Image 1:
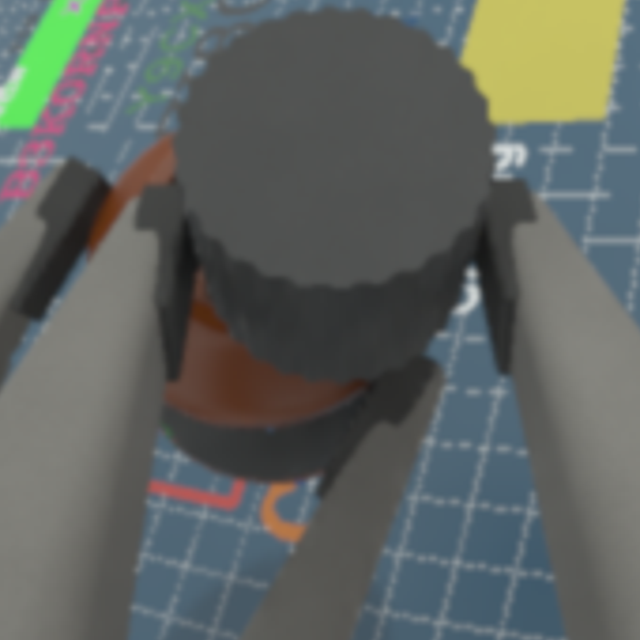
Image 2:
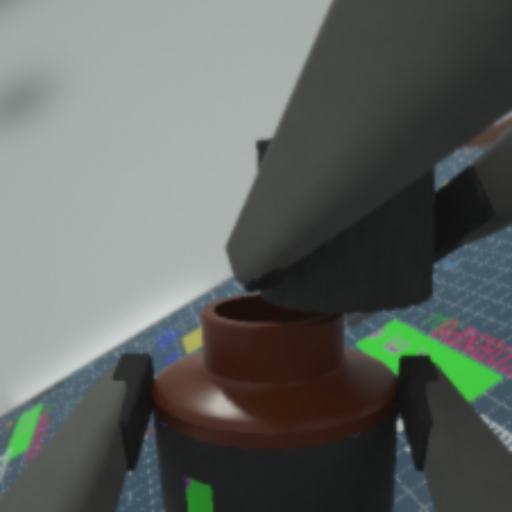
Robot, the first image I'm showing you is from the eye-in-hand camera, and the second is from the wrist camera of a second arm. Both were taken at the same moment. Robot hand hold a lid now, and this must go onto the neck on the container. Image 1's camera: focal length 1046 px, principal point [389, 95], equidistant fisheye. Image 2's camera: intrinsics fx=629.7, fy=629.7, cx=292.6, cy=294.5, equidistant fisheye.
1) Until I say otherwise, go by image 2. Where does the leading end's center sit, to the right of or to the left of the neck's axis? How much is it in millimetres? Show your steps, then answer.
Leading end at [346, 292], neck at [272, 307]
Gap along the axis ≈ 3.0 mm
Pushed straight on, it lands at [346, 307]
Its miss has a component of 74.1 px right
Scale that way ≈ 4.98 px/mm
Offset = 74.1 / 4.98 = 14.9 mm
Answer: right, 14.9 mm

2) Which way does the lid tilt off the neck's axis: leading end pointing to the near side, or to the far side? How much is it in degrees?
0°

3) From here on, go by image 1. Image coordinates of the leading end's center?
[335, 257]

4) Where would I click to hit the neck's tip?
[246, 208]

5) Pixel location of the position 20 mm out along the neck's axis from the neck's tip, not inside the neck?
[233, 132]

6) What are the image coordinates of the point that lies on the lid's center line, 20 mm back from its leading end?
[335, 183]

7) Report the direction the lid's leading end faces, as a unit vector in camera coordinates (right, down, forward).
[-0.04, 0.55, 0.83]

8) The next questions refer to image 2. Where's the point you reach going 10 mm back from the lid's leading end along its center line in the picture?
[346, 242]

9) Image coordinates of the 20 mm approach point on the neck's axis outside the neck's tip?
[270, 208]

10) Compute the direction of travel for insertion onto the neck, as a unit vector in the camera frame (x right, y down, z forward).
[0.02, 0.97, 0.23]

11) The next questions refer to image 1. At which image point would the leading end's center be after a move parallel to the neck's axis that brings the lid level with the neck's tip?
[335, 267]
